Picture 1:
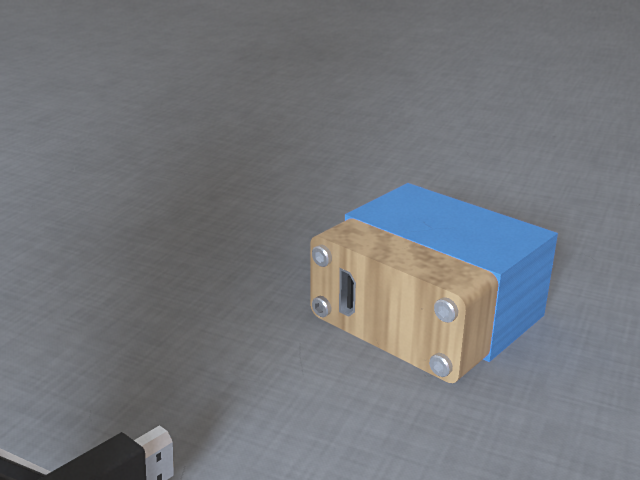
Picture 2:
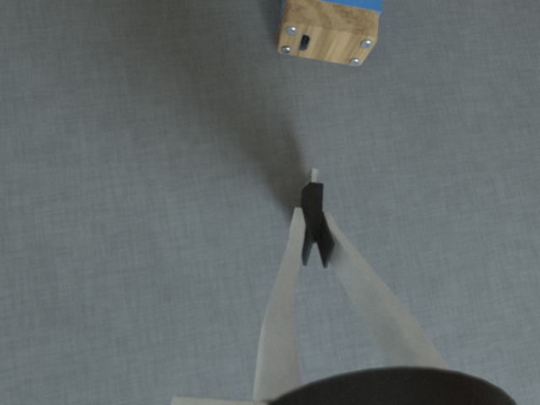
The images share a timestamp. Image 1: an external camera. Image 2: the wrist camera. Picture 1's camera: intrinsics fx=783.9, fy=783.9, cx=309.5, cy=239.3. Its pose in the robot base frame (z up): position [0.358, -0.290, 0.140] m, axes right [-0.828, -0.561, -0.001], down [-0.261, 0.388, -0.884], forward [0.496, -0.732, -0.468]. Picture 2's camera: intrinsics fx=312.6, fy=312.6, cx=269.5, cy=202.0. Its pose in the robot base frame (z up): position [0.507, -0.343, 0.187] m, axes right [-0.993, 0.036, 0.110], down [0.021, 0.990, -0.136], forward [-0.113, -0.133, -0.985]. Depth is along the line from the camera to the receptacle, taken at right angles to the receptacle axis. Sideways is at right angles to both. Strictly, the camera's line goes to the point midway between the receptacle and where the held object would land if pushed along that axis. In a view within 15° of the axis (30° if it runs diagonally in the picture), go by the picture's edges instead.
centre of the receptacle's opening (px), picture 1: [347, 293]
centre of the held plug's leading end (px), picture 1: [167, 453]
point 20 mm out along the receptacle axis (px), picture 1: [302, 321]
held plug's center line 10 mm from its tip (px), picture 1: [132, 475]
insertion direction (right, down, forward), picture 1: [0.67, -0.35, 0.65]
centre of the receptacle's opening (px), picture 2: [304, 43]
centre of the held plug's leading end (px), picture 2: [312, 171]
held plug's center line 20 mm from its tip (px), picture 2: [311, 205]
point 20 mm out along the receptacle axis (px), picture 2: [301, 73]
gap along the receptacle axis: 79.3 mm
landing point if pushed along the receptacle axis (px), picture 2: [324, 48]
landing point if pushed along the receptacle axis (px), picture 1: [380, 313]
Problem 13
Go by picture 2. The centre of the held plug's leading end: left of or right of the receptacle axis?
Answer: right
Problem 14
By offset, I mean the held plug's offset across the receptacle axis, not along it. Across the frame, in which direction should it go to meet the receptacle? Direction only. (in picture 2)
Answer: left
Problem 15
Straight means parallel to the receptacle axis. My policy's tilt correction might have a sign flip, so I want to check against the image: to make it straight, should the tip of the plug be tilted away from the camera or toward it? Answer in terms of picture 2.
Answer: The tip should be tilted toward the camera.
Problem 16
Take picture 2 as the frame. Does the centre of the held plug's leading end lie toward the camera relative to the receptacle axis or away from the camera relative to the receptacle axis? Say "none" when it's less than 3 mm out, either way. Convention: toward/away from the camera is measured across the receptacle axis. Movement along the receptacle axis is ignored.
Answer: away
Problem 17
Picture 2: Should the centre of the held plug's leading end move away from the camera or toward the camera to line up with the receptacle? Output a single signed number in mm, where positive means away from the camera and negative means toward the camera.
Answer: -3.7
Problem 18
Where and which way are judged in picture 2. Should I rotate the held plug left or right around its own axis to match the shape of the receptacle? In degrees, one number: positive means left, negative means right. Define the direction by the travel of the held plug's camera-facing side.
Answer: 1
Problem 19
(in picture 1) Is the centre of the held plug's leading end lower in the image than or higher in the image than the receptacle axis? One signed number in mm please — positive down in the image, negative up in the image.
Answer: 10.1
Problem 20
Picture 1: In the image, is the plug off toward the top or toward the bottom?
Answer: Bottom
